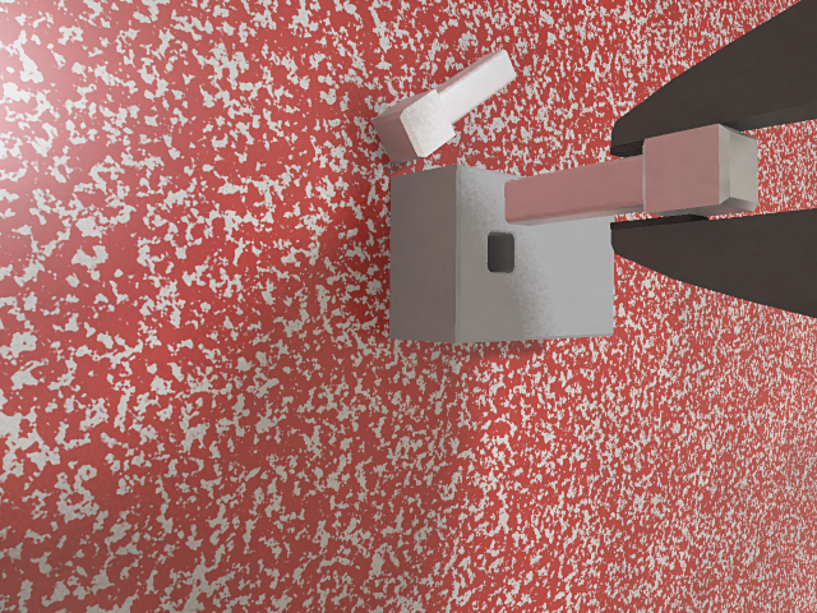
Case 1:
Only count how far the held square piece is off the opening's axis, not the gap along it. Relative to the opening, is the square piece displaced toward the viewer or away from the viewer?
Toward the viewer

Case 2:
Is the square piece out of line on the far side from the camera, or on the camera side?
On the camera side, 14 mm.

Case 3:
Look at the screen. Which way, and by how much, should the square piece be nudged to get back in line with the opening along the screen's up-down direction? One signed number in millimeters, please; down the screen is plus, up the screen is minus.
+9 mm
